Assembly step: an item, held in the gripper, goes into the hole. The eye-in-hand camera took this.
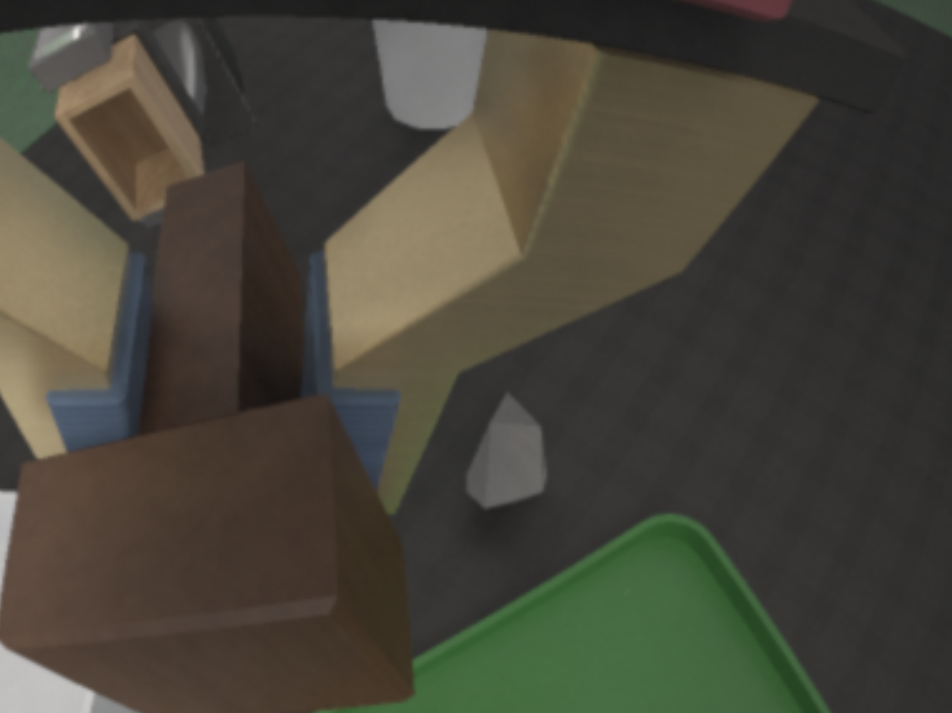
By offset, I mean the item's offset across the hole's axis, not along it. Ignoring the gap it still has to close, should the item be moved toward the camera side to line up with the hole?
No
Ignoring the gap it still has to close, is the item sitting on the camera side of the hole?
Yes
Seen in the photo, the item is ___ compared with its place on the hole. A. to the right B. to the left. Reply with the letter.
A
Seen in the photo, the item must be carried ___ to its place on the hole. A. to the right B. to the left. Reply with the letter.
B
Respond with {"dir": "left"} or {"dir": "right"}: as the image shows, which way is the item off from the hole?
{"dir": "right"}
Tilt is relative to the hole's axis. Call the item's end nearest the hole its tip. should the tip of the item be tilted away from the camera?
yes
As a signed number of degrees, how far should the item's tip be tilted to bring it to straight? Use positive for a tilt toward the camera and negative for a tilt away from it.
-2°
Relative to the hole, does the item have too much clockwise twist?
Yes.
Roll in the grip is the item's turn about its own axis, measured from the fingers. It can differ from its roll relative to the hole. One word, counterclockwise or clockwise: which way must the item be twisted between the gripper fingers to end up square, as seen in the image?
clockwise
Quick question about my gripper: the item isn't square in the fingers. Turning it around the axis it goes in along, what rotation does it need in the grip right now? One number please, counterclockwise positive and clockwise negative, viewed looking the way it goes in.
-21°
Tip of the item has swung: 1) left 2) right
2
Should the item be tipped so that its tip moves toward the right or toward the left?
Its tip should move toward the left.
